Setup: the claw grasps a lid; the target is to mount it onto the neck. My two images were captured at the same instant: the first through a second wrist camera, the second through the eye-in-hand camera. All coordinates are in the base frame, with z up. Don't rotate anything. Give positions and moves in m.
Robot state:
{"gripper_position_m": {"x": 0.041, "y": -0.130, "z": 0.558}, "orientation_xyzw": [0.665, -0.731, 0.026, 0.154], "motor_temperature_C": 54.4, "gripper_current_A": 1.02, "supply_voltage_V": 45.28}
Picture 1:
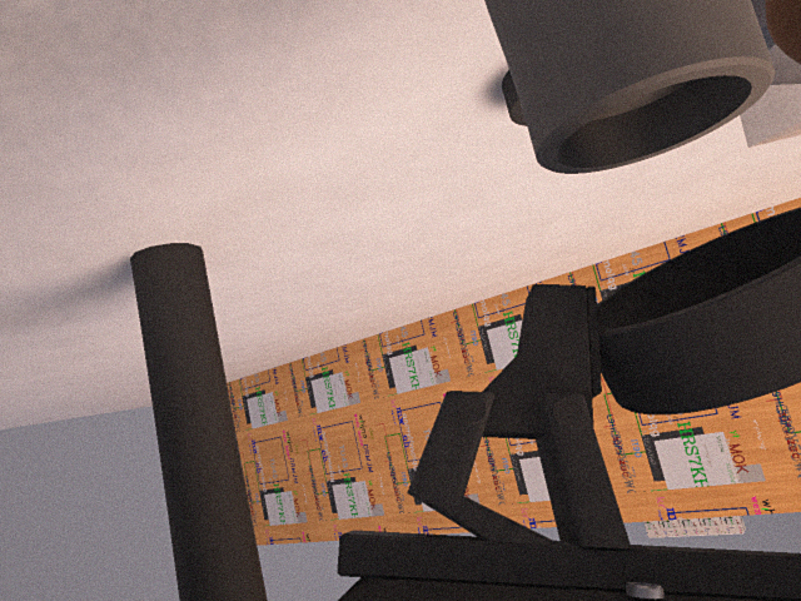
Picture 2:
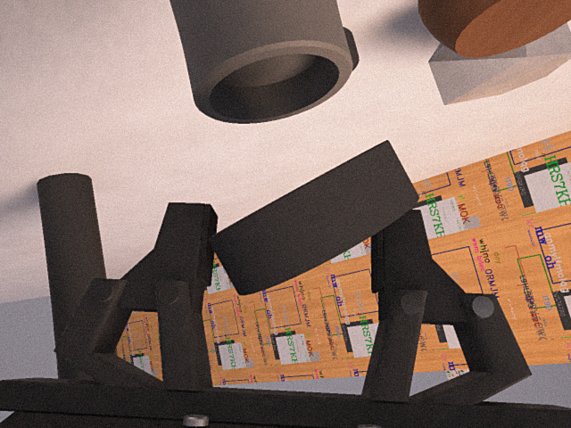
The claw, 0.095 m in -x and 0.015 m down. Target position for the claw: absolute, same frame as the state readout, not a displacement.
{"x": -0.054, "y": -0.130, "z": 0.543}
